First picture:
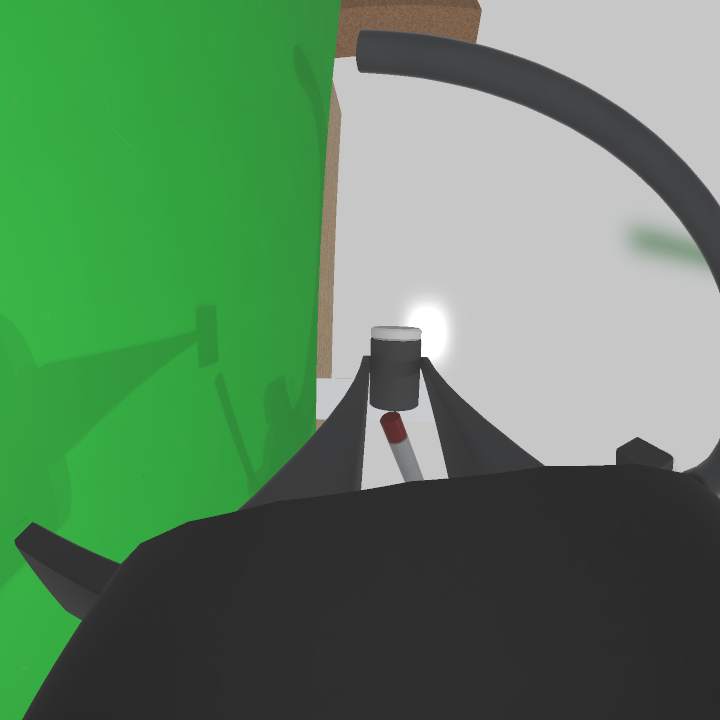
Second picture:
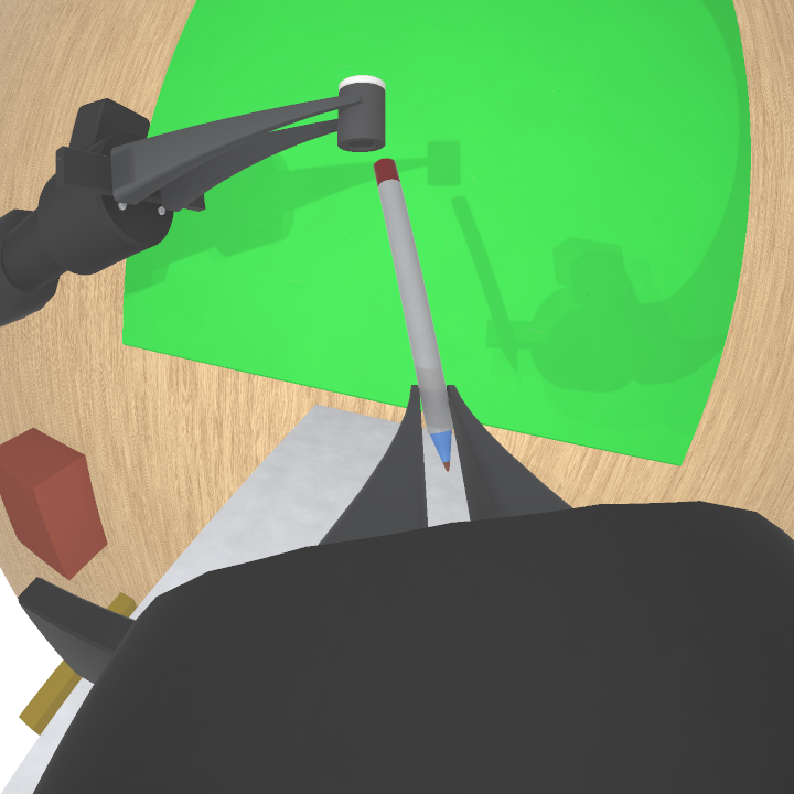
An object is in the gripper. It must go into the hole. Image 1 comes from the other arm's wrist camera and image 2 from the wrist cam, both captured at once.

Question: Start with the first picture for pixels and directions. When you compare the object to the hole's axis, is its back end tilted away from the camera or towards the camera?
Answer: away
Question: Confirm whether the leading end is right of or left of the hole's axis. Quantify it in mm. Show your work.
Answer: Leading end at (389, 416), hole at (393, 404)
Gap along the axis ≈ 8.8 mm
Pushed straight in, it lands at (389, 397)
Its miss has a component of 4.2 px left
Scale that way ≈ 2.26 px/mm
Offset = 4.2 / 2.26 = 1.9 mm
Final answer: 1.9 mm left
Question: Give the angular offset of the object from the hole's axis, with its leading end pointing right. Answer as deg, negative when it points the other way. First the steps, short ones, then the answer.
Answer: Leading end at (389, 416)
30 mm back along its center line: (407, 463)
If it were straight, that would be at (386, 473)
The difference has a component of 21.0 px right
At about 2.01 px/mm, that's 21.0 / 2.01 = 10.4 mm
Its back end leans asin(10.4 / 30) = 20° that way, so its leading end points left
Final answer: -20
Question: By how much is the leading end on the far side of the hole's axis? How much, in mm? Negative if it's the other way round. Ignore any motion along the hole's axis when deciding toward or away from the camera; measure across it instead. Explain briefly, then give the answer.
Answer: The first picture: leading end at (389, 416), hole at (393, 404)
The second picture: leading end at (384, 163), hole at (361, 145)
Let g be the gap along the axis, d the offset away from the first picture's camera, and s the offset to the right in the first picture
s ≈ -1.9 mm
In the first picture it looks 5.7 mm out along the axis: 0.96 g - 0.28 d = 5.7
In the second picture it looks 9.9 mm across the axis (right is positive): 0.98 d - 0.18 s = 9.9
Solving: g = 8.8 mm, d = 9.8 mm
Final answer: 9.8
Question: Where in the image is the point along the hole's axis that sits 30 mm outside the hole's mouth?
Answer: (390, 466)
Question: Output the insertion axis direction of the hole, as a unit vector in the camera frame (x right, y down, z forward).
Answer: [0.02, -0.99, -0.16]
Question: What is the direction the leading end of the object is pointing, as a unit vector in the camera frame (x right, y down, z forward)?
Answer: [-0.35, -0.88, -0.32]
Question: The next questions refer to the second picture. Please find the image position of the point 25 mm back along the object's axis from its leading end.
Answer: (394, 208)
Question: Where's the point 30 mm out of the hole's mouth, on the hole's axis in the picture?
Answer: (361, 208)
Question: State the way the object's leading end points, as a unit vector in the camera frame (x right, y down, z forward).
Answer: [-0.19, -0.98, 0.05]
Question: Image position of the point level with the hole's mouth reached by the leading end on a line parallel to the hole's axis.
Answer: (384, 145)
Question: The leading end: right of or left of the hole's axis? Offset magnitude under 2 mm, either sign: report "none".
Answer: right
